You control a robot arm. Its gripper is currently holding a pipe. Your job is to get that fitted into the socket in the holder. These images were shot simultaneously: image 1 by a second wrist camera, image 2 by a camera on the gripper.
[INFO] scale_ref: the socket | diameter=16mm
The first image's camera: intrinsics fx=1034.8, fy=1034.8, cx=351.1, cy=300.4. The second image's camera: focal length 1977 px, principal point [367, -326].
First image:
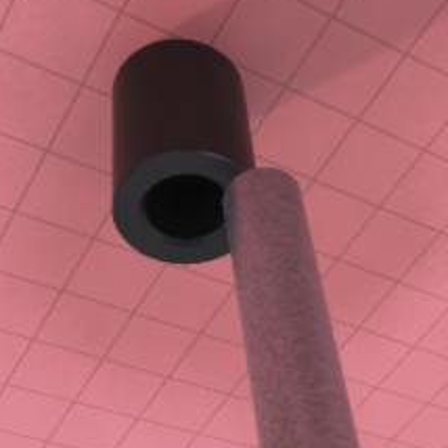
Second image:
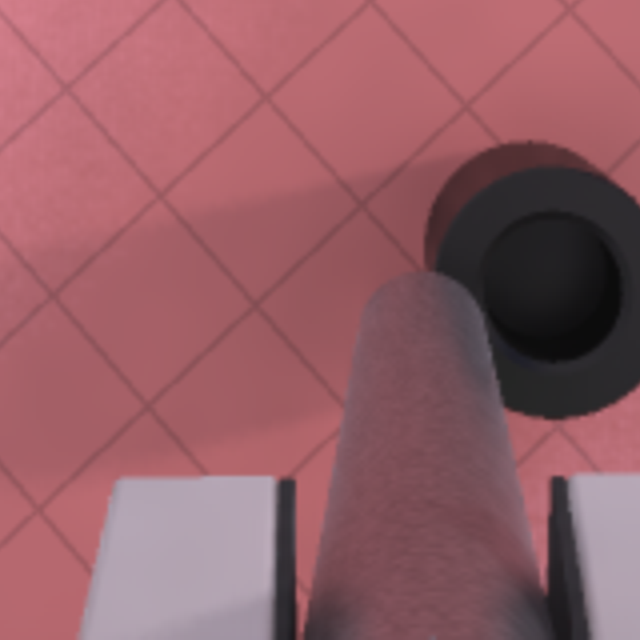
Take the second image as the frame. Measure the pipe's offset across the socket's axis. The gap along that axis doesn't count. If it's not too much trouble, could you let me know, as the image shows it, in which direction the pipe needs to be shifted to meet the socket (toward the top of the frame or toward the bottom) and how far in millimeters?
Toward the top of the frame, 3.8 mm
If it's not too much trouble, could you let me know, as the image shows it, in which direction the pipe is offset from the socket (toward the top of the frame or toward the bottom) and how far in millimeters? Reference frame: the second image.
Toward the bottom of the frame, 3.8 mm
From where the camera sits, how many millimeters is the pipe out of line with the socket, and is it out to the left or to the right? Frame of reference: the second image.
15.3 mm, to the left
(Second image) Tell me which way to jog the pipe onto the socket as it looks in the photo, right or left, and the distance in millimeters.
Right, 15.3 millimeters
